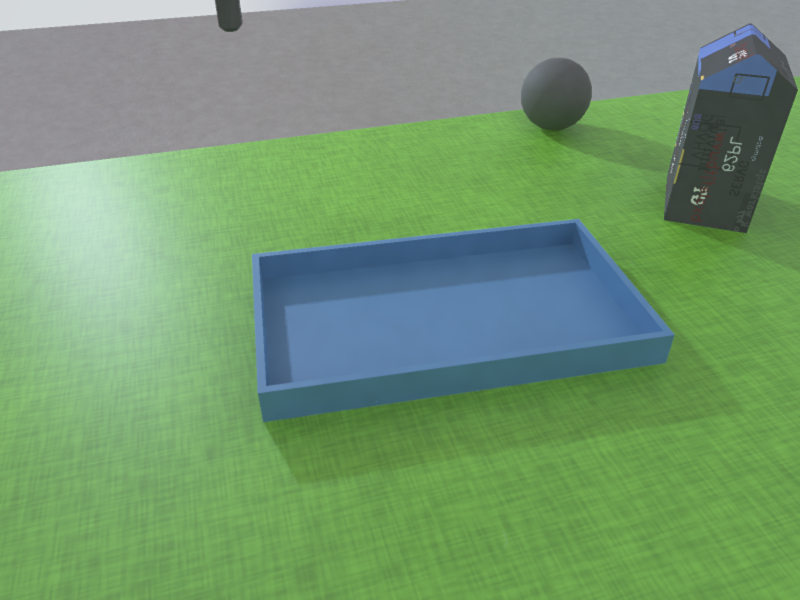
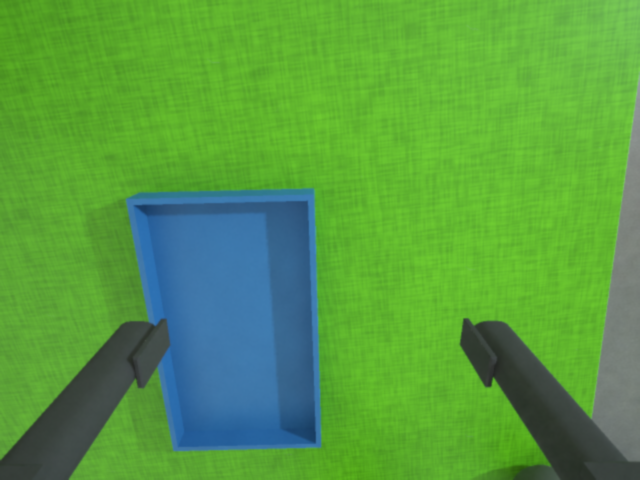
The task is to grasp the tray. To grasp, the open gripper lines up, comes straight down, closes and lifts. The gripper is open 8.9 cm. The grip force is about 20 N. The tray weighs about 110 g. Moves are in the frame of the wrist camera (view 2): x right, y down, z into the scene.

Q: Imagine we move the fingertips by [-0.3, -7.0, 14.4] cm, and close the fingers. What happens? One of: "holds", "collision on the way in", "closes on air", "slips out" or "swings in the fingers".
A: closes on air

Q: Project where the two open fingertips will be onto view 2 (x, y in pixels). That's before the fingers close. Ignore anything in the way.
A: [247, 176] and [379, 177]

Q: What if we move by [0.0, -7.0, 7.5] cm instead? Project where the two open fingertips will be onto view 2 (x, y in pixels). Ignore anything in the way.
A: [228, 153] and [407, 154]

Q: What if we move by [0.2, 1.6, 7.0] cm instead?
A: [229, 330] and [412, 330]

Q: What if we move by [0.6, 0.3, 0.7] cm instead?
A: [196, 334] and [470, 333]
